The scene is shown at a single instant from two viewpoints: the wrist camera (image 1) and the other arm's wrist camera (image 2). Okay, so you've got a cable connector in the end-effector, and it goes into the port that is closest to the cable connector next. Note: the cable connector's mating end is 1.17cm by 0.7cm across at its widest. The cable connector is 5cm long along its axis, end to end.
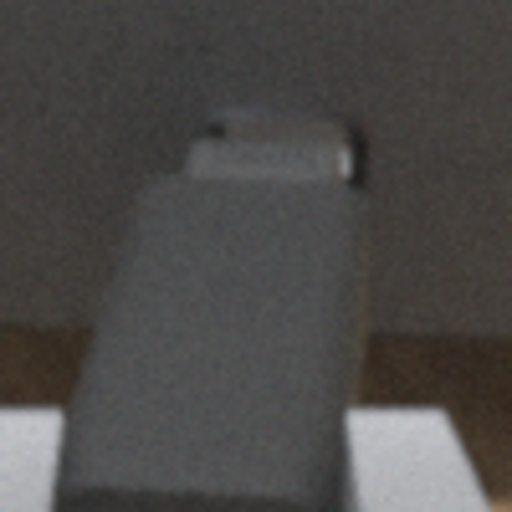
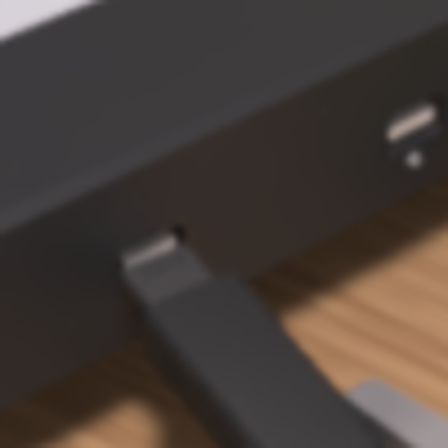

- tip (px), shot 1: (266, 184)
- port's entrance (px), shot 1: (286, 167)
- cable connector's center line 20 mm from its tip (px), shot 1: (239, 314)
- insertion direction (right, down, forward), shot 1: [0.00, -0.29, 0.96]
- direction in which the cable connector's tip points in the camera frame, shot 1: [0.11, -0.38, 0.92]
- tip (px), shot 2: (153, 271)
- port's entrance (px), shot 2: (153, 257)
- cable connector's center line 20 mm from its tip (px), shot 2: (225, 356)
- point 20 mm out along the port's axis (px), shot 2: (237, 324)
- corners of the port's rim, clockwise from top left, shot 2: (118, 254), (184, 220), (187, 261), (122, 294)
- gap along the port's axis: 2.0 mm
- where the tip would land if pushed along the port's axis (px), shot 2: (145, 265)
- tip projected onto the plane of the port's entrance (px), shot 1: (265, 174)
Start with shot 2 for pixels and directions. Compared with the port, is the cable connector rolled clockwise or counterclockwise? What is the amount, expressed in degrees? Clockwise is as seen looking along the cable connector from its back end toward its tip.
1.5 deg counterclockwise
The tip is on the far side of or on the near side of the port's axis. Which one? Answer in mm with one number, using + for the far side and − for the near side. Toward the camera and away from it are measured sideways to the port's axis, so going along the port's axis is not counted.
-0.4
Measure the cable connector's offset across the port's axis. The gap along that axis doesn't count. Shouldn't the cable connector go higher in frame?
Yes
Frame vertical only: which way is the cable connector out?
Toward the bottom
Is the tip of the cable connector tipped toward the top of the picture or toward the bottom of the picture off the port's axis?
up
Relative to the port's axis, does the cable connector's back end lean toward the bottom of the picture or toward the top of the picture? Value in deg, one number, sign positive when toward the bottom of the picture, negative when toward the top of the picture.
8.6
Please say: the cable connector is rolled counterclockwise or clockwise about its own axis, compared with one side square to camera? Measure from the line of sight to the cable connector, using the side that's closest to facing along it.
clockwise
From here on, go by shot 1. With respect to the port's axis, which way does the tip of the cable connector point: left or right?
right
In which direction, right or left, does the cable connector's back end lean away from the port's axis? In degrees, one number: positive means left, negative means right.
7.0
